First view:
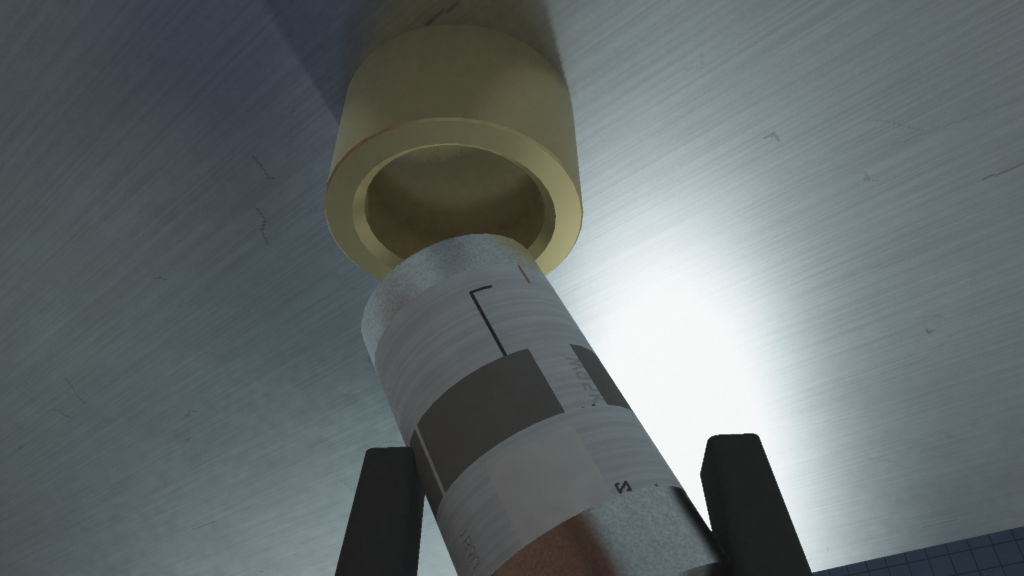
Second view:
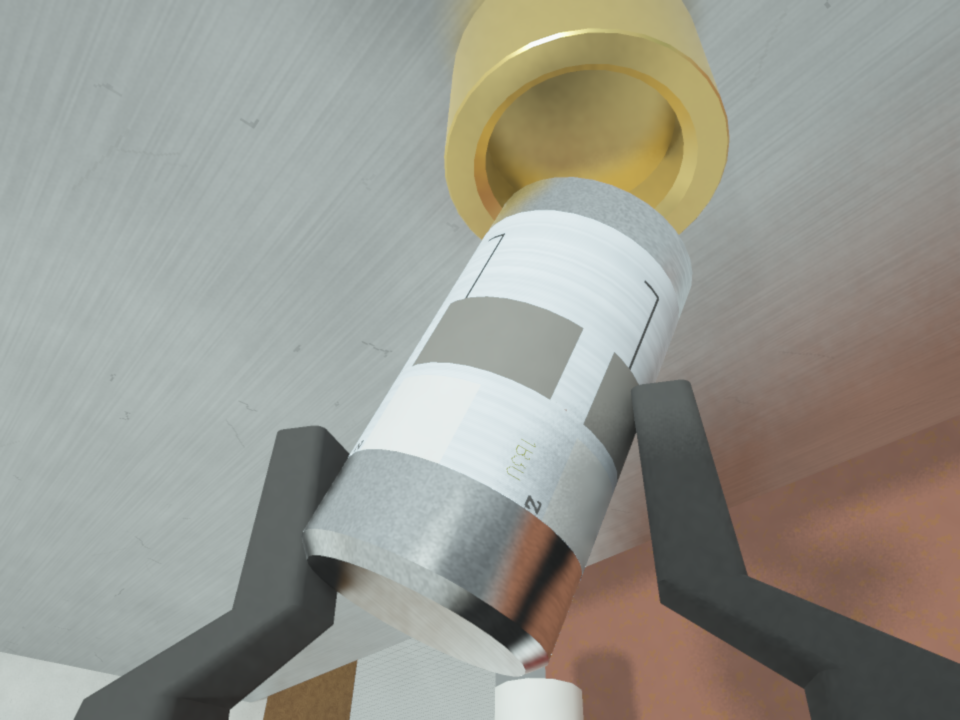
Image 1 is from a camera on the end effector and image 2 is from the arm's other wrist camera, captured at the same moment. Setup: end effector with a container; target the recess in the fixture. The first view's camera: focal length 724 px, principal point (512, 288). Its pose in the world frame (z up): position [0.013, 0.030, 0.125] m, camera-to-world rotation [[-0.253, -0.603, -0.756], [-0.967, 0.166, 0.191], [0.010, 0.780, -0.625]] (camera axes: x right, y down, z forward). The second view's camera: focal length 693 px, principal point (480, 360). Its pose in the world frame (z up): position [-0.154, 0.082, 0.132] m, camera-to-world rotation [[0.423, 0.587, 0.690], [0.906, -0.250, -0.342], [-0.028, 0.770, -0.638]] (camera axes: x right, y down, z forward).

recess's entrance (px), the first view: (454, 222)
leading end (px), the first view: (448, 297)
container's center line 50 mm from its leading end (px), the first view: (585, 560)
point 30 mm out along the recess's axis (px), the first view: (447, 353)
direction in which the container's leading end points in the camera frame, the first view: [-0.42, -0.69, 0.59]
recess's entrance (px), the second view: (583, 170)
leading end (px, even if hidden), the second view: (594, 251)
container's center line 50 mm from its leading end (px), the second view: (458, 526)
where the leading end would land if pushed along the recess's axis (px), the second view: (585, 177)
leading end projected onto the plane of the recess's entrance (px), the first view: (453, 216)
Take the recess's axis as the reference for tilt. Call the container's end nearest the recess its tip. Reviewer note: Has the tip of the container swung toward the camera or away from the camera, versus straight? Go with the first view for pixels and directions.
The tip has swung 5° away from the camera.
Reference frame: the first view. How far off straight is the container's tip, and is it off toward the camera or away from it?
5°, away from the camera
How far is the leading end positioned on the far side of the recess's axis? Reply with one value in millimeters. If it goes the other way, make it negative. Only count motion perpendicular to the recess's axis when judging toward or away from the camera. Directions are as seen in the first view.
-1.6
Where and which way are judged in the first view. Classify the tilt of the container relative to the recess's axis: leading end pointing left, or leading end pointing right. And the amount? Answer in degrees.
left, 24°
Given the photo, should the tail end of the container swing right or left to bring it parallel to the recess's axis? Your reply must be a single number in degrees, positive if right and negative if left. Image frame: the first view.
-24
